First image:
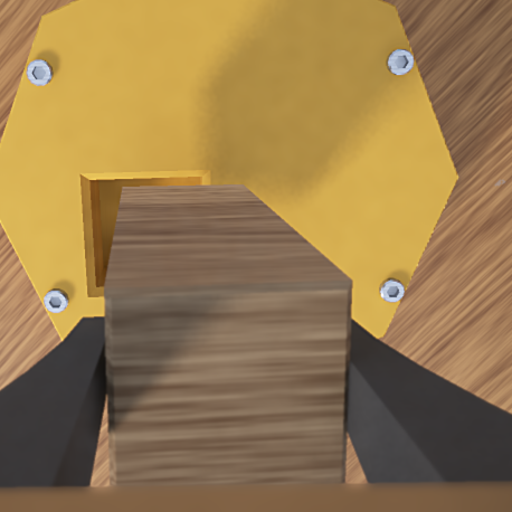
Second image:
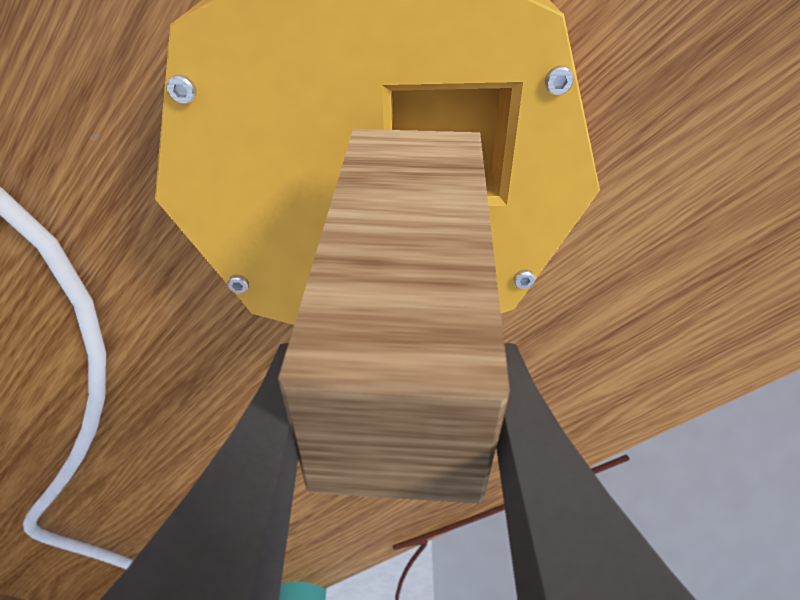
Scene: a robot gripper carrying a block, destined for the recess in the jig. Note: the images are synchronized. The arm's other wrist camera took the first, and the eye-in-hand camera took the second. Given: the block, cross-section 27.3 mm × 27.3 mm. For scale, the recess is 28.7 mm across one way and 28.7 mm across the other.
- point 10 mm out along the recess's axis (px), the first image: [145, 246]
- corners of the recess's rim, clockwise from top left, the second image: [390, 93], [513, 90], [500, 199], [394, 201]
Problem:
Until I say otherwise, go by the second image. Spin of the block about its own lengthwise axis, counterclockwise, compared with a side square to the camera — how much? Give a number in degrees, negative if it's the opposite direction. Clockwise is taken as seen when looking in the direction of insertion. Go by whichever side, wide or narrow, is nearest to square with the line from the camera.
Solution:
3
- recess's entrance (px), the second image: [449, 150]
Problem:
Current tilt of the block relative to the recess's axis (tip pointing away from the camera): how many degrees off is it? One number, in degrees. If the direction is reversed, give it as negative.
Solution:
-1
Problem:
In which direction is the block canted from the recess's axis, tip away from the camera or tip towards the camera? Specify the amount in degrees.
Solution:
towards, 1 deg
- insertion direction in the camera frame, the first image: [-0.01, -0.18, 0.98]
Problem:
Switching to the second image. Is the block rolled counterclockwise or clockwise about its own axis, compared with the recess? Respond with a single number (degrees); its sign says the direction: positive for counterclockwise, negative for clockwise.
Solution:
-1
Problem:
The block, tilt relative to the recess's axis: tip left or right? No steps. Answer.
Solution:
right
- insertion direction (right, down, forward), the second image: [0.00, -0.66, 0.75]
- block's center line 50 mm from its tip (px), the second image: [402, 342]
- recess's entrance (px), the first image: [147, 234]
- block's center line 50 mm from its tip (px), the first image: [209, 331]
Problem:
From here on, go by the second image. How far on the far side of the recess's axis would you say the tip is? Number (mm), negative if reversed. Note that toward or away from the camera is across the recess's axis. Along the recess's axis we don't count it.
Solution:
0.6
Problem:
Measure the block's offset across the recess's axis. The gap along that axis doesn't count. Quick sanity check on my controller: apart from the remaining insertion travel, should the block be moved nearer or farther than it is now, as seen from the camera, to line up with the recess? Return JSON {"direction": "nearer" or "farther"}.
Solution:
{"direction": "nearer"}
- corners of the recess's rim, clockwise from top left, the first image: [88, 181], [202, 177], [205, 286], [94, 289]
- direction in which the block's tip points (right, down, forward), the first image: [-0.07, -0.14, 0.99]
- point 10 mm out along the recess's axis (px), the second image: [452, 168]
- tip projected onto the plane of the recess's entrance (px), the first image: [182, 227]
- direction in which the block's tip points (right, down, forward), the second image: [0.07, -0.68, 0.73]
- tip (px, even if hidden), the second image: [415, 185]
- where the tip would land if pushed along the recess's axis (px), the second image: [413, 157]
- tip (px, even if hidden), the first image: [183, 243]
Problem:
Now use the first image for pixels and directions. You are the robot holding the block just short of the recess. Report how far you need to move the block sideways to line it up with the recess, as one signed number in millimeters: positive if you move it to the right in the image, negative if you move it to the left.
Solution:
-8.8 mm
